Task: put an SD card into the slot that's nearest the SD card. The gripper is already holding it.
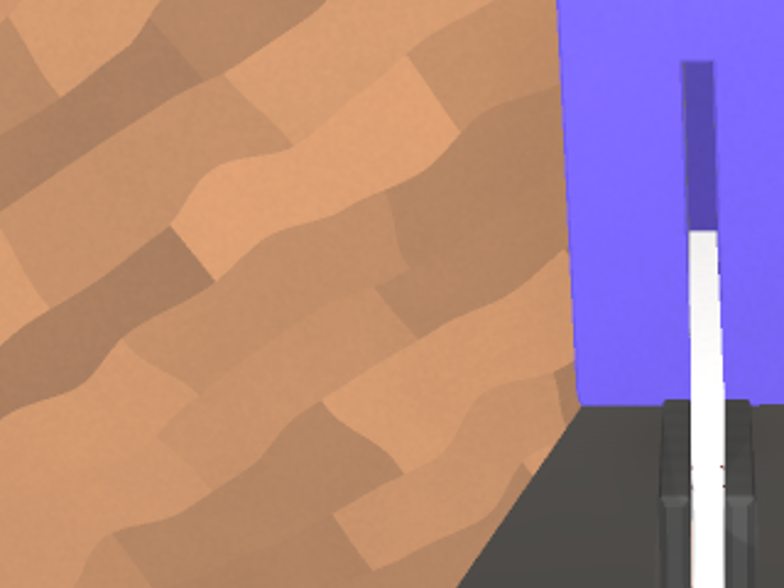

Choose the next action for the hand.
It's lined up and straight, so slide it straight in.
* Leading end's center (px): (703, 373)
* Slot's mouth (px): (701, 183)
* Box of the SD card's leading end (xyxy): [689, 230, 717, 509]
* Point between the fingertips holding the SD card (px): (706, 445)
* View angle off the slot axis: 18°
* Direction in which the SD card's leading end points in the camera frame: [0.00, -0.34, 0.94]
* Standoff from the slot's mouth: 51 mm
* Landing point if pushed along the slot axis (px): (701, 179)
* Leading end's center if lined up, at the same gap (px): (703, 377)
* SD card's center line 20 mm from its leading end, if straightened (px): (705, 480)
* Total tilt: 0°
